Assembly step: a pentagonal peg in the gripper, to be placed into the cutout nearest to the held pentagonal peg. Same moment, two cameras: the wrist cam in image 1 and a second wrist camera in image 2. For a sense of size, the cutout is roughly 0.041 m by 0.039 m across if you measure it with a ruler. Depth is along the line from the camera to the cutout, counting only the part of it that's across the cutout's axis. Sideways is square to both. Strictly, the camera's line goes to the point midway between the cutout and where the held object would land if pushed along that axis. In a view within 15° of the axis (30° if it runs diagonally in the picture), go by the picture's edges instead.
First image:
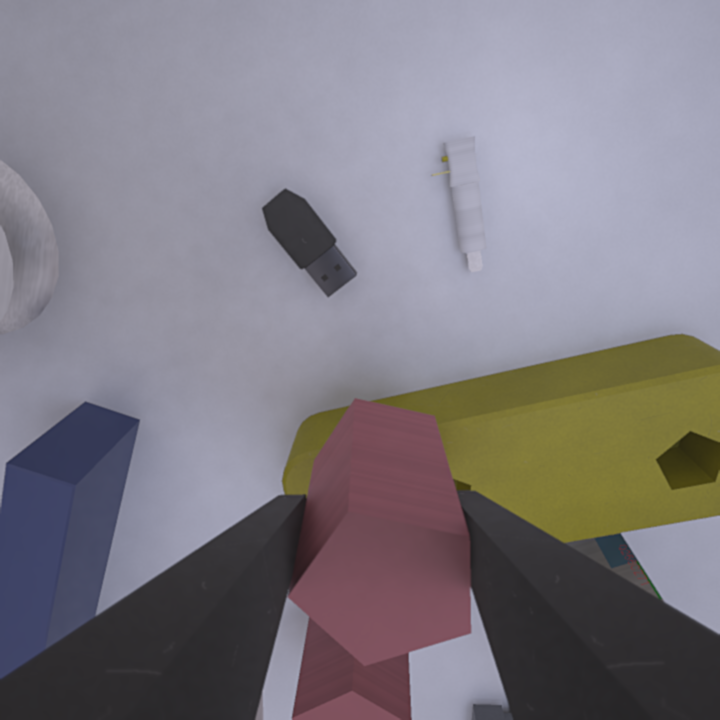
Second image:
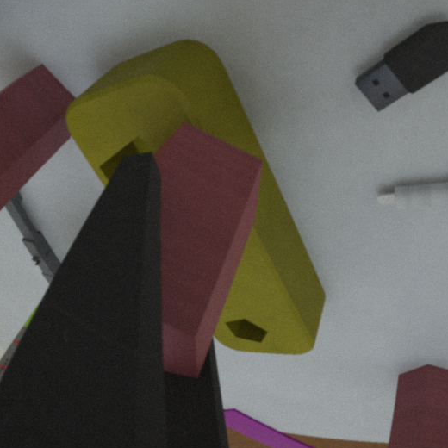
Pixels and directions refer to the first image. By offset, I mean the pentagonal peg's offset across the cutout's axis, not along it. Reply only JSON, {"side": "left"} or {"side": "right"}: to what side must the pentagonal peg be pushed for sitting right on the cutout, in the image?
{"side": "right"}

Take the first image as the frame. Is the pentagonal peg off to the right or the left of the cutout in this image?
The left

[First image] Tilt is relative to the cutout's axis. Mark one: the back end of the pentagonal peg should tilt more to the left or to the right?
left

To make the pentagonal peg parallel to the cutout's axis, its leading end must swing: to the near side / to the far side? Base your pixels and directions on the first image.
near side

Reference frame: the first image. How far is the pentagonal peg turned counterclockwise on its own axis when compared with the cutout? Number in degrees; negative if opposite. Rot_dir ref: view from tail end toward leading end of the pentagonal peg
8

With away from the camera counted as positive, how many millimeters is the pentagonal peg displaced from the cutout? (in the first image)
-24 mm
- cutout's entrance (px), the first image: [411, 514]
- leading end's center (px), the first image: [381, 455]
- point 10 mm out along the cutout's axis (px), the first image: [413, 535]
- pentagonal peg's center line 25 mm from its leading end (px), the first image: [383, 504]
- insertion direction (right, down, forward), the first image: [0.05, -0.35, 0.94]
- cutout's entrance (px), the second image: [152, 188]
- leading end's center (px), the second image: [205, 178]
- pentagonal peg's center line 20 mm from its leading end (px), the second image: [181, 226]
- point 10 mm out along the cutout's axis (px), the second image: [139, 208]
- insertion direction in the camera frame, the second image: [0.32, -0.60, 0.74]
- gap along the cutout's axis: 4 mm
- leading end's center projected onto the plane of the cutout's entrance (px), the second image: [210, 170]
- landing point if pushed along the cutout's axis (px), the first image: [381, 449]
